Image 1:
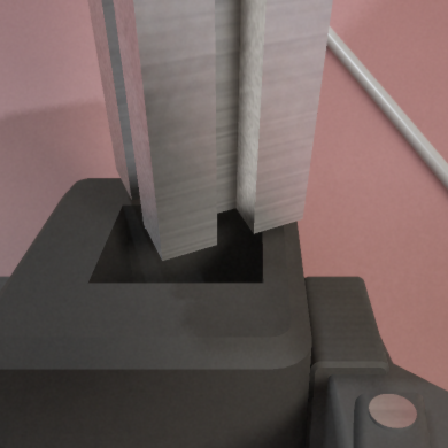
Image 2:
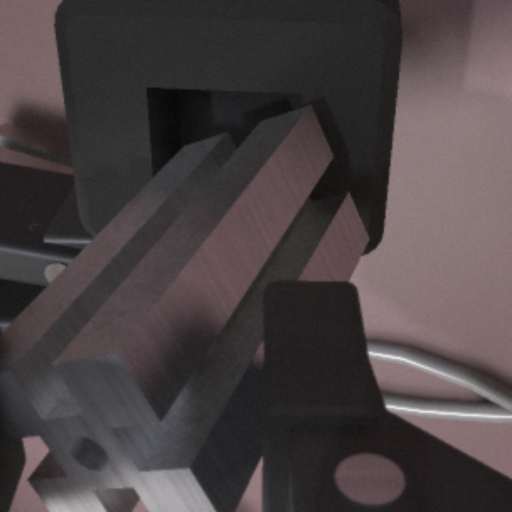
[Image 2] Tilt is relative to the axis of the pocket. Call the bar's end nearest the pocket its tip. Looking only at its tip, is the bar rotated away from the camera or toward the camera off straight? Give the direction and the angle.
Toward the camera, 6°
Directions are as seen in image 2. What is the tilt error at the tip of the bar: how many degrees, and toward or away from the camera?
6° toward the camera
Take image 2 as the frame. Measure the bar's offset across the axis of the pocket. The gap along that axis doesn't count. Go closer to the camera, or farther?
Closer.
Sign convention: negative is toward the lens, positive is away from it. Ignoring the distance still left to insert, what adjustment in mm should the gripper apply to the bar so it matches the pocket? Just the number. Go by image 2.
-1
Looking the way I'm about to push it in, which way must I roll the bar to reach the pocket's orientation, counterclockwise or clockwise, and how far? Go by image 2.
Clockwise, 26°.
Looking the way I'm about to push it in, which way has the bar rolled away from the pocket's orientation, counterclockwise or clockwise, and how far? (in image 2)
Counterclockwise, 26°.
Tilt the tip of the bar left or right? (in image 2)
Left
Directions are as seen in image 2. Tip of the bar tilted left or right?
Right
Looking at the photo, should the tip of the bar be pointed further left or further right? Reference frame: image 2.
It should be pointed further left.
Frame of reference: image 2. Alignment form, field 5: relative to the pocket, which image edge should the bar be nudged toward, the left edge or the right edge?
Left edge
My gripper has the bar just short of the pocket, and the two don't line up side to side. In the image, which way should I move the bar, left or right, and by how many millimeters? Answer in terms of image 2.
Left, 8 mm
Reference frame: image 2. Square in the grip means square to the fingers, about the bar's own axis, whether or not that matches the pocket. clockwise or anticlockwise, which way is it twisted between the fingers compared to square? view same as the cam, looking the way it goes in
anticlockwise
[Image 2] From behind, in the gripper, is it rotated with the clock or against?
against
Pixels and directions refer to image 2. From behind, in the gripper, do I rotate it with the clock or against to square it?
with
